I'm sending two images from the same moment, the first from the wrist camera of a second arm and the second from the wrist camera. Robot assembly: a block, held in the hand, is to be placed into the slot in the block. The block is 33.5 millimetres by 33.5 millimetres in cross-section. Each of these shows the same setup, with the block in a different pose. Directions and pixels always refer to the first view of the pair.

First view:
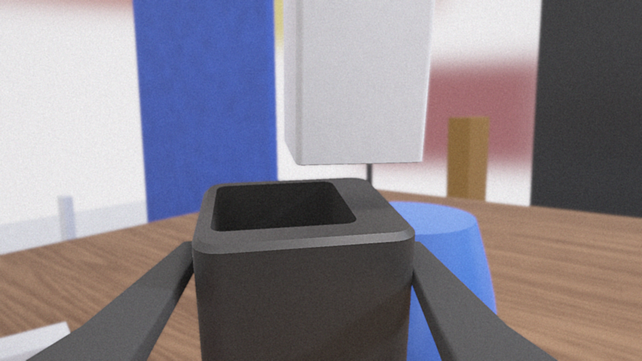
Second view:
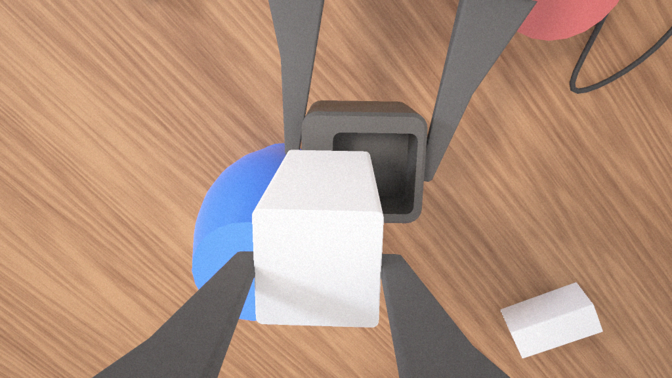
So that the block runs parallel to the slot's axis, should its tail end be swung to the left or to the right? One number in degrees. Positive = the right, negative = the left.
-1

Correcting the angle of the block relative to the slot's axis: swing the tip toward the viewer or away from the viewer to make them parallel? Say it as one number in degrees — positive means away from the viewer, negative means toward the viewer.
1

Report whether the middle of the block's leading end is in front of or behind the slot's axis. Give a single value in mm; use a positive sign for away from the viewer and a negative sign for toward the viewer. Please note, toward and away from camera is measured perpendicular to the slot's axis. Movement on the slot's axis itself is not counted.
6.7

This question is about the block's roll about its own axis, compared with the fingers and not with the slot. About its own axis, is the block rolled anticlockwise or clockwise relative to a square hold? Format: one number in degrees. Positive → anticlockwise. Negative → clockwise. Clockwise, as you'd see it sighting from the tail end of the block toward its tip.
0

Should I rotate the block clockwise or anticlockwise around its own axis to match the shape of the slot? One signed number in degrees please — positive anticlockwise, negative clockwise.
0

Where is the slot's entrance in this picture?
(280, 202)

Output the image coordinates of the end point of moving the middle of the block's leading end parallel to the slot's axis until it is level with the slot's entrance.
(345, 194)

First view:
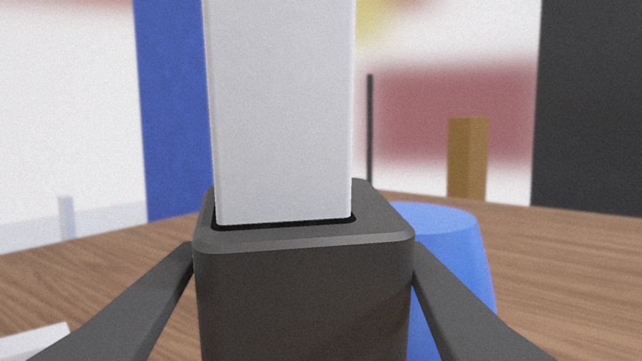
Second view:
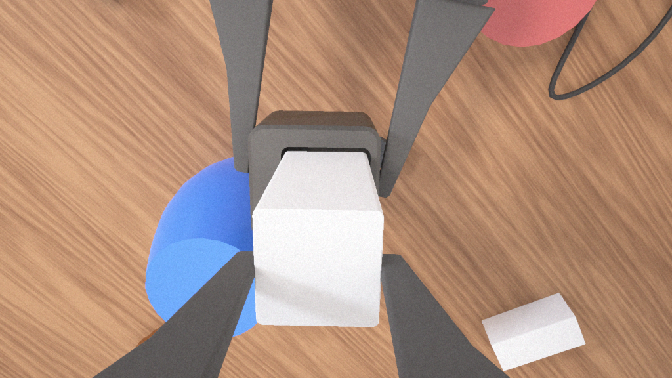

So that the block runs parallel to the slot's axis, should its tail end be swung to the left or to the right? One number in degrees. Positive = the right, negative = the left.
0

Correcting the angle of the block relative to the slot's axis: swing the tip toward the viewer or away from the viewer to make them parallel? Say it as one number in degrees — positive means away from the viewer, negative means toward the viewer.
0

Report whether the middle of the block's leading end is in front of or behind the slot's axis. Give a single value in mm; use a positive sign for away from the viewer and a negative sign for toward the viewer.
0.0

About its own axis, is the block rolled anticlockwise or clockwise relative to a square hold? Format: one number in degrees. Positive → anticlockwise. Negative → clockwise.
0

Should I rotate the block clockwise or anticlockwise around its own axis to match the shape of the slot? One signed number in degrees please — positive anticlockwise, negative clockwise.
0

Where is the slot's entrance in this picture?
(280, 202)

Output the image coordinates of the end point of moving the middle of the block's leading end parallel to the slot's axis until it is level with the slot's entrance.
(280, 202)

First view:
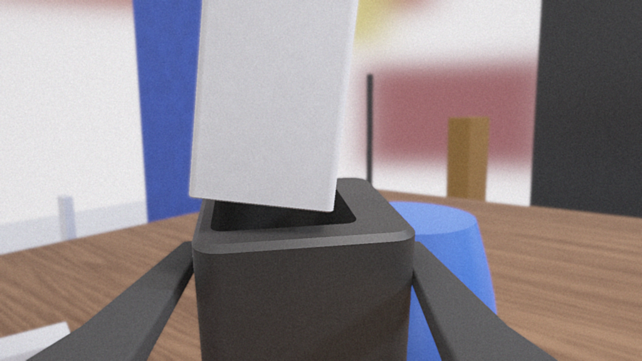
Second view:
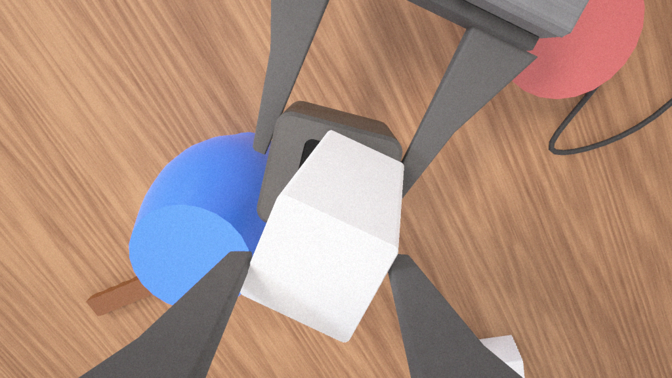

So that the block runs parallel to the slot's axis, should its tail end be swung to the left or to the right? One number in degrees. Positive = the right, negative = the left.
-7

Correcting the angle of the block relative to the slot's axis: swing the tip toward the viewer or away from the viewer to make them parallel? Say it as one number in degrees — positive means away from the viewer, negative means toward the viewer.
7

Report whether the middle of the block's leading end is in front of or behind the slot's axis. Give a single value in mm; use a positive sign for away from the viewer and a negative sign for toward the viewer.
-6.0

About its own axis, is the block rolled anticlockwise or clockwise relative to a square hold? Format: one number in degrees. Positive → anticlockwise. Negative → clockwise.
-22

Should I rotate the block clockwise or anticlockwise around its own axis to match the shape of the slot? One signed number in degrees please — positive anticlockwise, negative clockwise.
9

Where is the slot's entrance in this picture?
(280, 202)

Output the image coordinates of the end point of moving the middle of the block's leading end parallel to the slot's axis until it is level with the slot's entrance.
(268, 210)

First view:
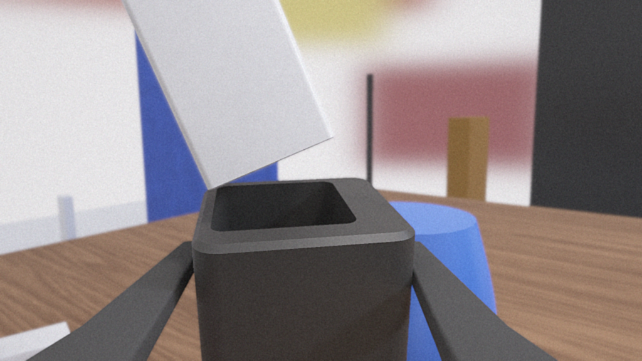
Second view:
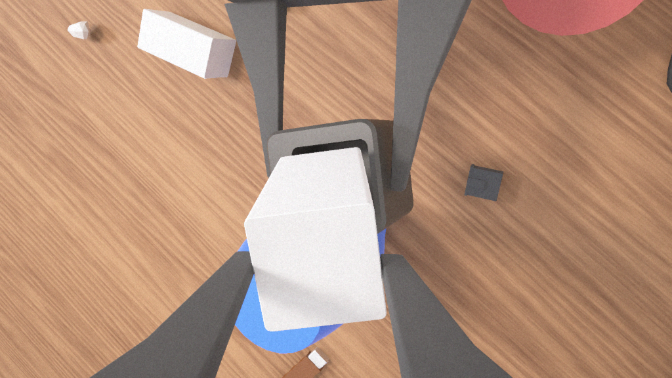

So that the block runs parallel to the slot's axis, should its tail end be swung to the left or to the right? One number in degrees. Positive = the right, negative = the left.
22

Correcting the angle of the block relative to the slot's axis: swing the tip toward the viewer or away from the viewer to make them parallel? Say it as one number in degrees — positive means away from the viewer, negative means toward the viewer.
11

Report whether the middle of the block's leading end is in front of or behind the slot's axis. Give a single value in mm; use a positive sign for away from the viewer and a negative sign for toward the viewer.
1.4

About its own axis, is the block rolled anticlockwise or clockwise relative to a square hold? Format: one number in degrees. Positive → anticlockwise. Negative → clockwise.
9

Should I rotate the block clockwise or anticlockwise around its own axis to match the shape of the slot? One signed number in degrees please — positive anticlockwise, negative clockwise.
1

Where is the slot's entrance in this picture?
(280, 202)

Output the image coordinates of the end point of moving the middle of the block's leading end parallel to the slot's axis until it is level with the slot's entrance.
(273, 201)
